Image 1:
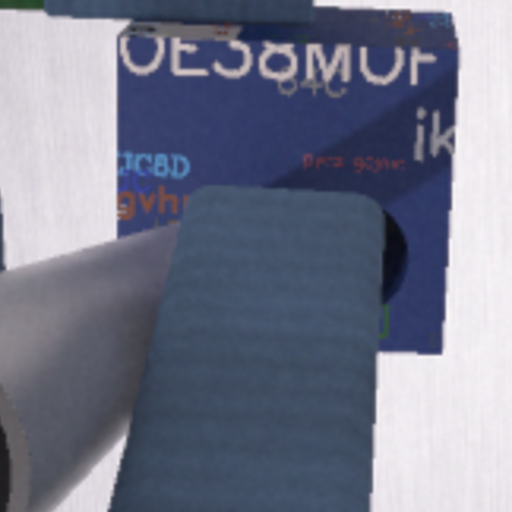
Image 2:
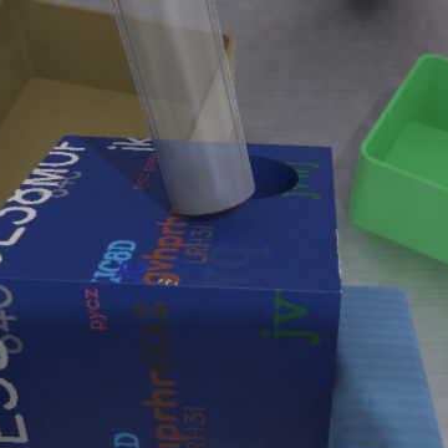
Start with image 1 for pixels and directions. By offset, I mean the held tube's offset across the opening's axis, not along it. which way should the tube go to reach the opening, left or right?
right

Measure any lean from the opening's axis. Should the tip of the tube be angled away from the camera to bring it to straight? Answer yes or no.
no

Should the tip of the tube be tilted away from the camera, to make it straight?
No
